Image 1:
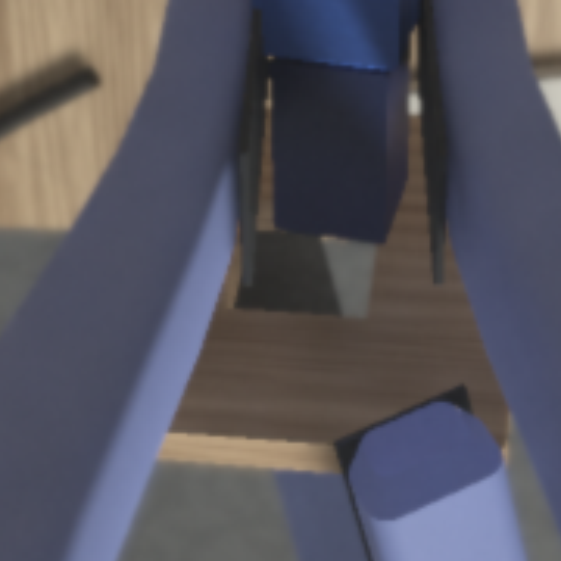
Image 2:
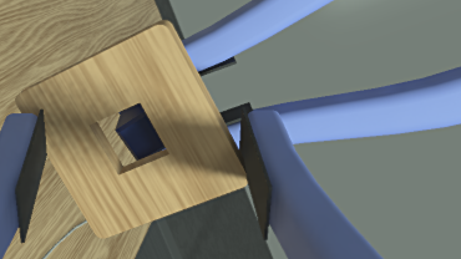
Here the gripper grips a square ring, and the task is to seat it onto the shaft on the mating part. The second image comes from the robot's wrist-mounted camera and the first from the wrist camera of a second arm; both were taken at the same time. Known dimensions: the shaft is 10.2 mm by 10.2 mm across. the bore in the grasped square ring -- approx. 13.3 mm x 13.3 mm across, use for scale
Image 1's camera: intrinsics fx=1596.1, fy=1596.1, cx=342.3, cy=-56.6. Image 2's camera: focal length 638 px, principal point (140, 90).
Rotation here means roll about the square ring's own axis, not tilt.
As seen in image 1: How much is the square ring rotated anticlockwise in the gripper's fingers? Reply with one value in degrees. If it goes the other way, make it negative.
-29
